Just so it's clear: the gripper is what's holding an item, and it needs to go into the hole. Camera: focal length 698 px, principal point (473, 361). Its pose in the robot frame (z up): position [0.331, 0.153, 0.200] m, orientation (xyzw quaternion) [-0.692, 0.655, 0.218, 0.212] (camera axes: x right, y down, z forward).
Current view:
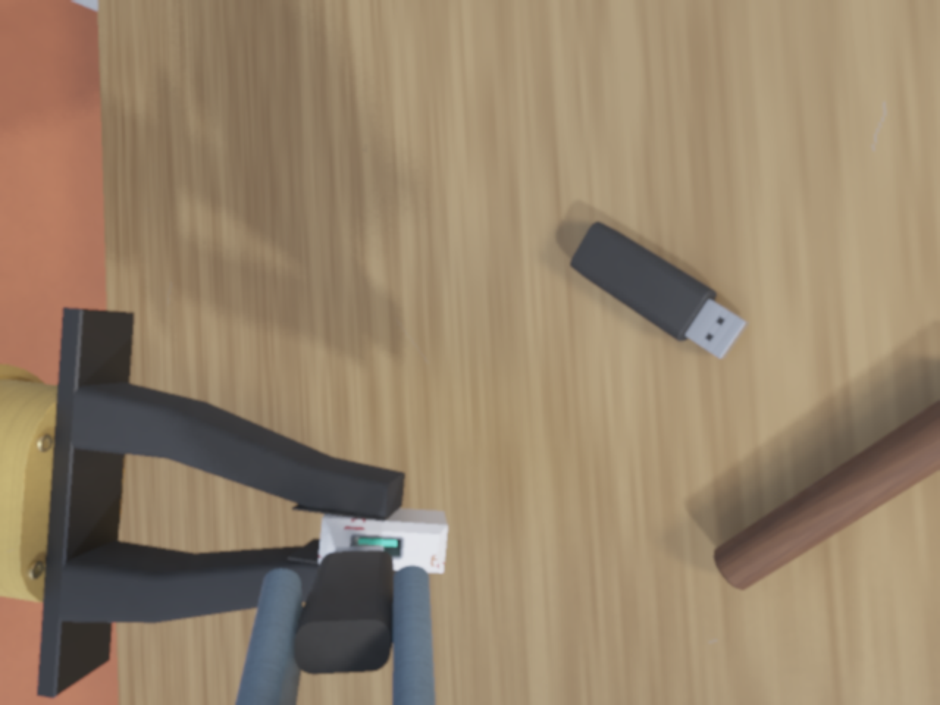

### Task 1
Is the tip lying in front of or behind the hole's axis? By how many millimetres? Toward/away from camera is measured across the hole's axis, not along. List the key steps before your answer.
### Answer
Tip at (359, 555), hole at (377, 546)
Gap along the axis ≈ 3.8 mm
Pushed straight in, it lands at (360, 550)
Its miss has a component of 5.2 px away from the viewer
Scale that way ≈ 3.93 px/mm
Offset = 5.2 / 3.93 = 1.3 mm
=> 1.3 mm behind

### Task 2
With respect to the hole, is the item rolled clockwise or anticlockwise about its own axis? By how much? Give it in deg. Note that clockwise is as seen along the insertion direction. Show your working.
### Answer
Across its tip, its midline runs from (335, 555) to (384, 554)
Matched to the hole, that would run from (335, 553) to (384, 556)
So it's rolled about 5° anticlockwise
=> 5 deg anticlockwise

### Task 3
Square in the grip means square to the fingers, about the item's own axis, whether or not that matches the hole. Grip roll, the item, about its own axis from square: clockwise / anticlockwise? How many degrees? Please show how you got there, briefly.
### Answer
Across its tip, its midline runs from (335, 555) to (384, 554)
Square in the fingers, that would run from (335, 555) to (384, 554)
So it's rolled about 0°
=> 0 deg

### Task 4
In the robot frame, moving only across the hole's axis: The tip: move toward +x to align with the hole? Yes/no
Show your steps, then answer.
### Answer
Move to the right ≈ 4.0 mm, along [-0.09, -0.74, -0.66]
Move away from the viewer ≈ -1.3 mm, along [-1.00, 0.08, 0.05]
x: 4.0 × -0.09 + -1.3 × -1.0 = 0.9 mm
=> Yes

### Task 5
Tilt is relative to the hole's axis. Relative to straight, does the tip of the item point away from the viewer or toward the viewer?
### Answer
away

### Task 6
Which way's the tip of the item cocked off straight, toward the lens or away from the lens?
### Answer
Away

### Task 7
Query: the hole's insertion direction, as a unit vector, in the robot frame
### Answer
[0.02, 0.66, -0.75]

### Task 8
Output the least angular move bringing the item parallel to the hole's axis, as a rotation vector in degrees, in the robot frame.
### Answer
[0, -1, -1]
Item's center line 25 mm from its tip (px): (353, 589)
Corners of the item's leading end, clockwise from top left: (335, 546), (384, 545), (384, 563), (335, 565)
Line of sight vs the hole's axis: 18 deg
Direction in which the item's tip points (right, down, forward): [-0.11, -0.02, 0.99]
